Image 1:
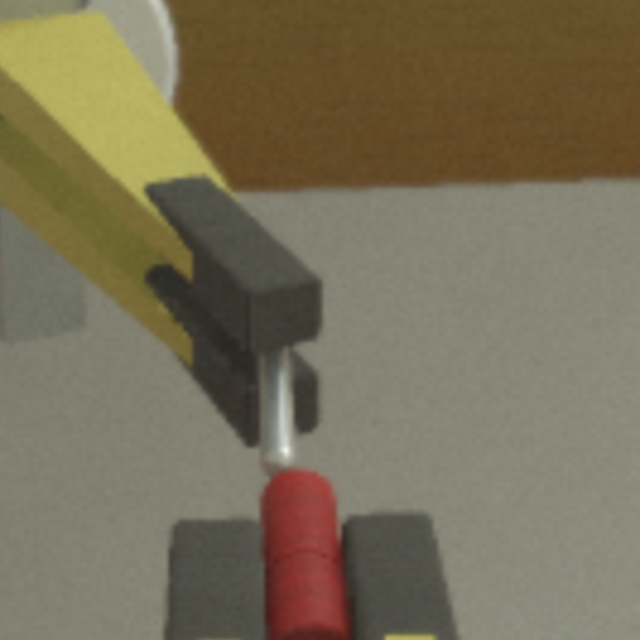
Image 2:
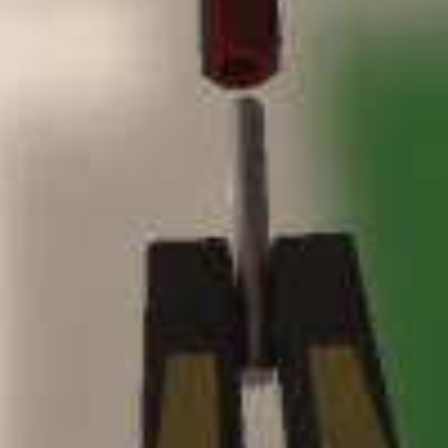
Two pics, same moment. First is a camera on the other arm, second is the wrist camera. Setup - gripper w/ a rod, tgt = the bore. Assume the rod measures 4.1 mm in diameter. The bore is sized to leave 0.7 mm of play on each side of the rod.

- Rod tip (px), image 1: (279, 473)
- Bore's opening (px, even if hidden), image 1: (297, 501)
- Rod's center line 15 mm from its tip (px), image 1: (275, 398)
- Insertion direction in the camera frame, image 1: [0.07, 0.30, -0.95]
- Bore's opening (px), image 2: (241, 70)
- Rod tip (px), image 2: (246, 99)
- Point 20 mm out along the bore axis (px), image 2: (249, 210)
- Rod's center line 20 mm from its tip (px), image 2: (251, 248)
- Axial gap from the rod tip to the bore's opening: 6 mm
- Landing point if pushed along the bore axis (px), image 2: (243, 61)
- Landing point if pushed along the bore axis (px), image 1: (281, 504)
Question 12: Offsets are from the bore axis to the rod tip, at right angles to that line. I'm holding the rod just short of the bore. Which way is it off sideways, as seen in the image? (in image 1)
Left.
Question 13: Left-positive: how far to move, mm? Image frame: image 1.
-2 mm
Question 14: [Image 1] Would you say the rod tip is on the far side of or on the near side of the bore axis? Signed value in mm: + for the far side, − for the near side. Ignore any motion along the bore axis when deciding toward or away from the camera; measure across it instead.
0
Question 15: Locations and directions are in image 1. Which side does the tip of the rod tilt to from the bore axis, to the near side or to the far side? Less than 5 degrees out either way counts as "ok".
ok
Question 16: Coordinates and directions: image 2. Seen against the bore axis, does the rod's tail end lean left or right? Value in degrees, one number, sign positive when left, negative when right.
1
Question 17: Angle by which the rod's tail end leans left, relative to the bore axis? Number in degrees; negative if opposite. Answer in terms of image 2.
1
